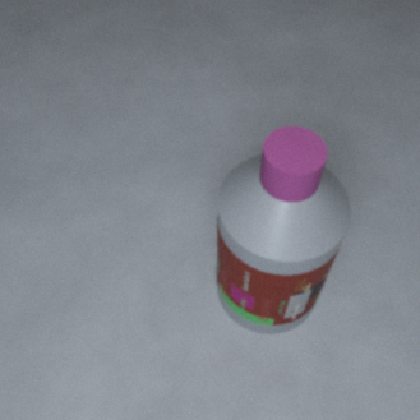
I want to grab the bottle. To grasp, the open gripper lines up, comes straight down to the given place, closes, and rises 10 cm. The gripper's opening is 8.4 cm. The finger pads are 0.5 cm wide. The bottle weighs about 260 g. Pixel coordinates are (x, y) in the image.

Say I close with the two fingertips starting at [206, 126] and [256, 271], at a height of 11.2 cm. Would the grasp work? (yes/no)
no
